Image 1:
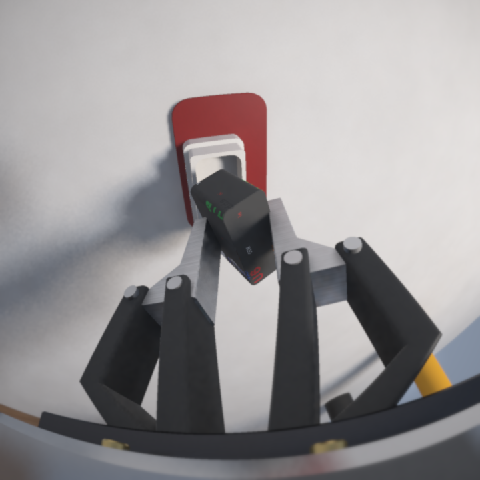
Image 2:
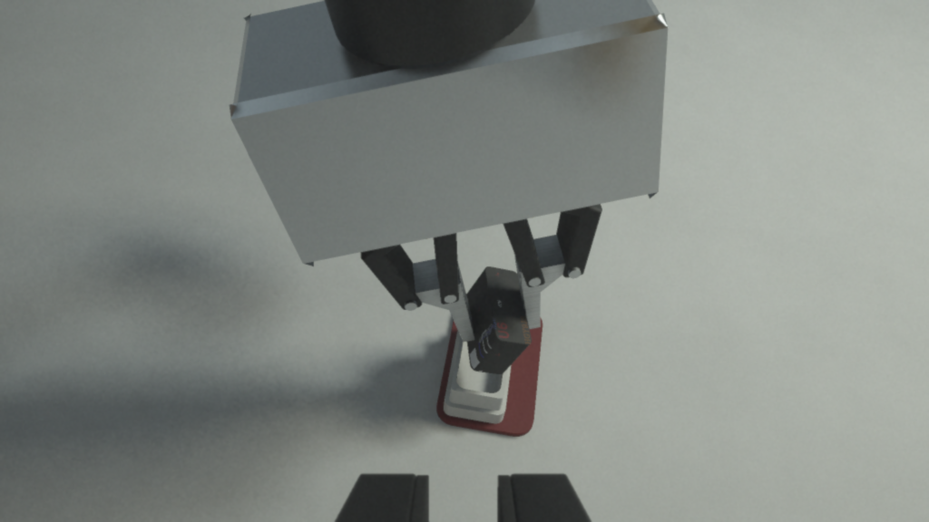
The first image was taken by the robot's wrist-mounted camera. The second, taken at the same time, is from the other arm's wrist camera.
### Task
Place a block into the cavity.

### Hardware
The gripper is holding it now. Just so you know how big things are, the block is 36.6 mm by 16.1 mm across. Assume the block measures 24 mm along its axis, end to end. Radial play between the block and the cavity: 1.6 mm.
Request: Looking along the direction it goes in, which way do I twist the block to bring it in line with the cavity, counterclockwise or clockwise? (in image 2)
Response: Twist it 16° clockwise.
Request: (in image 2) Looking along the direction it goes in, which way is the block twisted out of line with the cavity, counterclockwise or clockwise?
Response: It's twisted 16° counterclockwise out of line.
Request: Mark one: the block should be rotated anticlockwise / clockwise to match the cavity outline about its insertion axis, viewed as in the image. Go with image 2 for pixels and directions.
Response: clockwise
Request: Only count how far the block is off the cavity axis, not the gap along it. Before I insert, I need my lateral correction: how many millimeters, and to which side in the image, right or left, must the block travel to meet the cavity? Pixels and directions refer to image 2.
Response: 2 mm, right
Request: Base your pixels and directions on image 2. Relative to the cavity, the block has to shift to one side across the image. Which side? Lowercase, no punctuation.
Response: right
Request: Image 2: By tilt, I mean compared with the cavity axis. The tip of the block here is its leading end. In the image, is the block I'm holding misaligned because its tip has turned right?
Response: No
